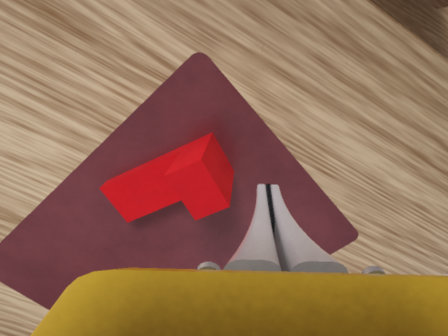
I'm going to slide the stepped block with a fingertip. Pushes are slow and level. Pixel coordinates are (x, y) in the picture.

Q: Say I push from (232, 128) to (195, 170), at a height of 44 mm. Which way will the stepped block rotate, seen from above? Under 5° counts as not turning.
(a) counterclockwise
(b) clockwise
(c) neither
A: c
